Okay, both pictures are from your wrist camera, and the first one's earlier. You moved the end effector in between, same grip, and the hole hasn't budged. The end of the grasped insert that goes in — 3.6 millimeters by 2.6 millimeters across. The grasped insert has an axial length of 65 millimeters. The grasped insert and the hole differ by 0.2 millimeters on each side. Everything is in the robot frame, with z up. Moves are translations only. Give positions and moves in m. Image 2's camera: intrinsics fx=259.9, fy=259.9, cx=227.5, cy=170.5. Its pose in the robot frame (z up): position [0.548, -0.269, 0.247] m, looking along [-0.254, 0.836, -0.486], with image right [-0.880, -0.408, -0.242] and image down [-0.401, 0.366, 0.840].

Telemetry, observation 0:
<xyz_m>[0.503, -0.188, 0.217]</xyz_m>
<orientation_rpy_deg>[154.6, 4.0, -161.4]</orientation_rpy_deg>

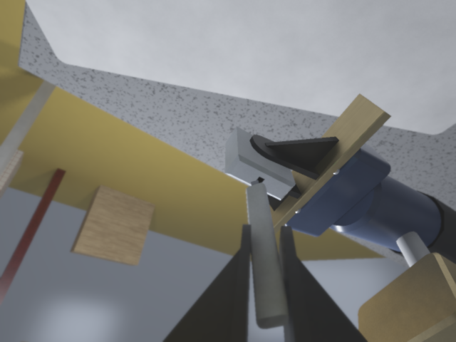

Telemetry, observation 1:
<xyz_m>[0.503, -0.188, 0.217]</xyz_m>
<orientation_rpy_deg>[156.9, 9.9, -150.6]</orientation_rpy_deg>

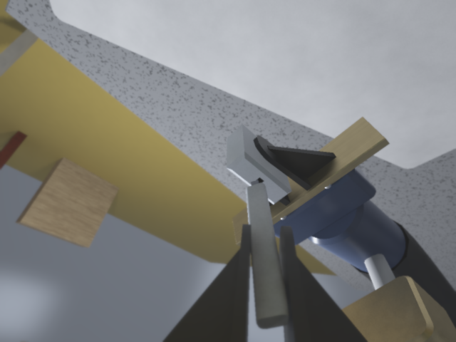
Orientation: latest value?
[156.9, 9.9, -150.6]
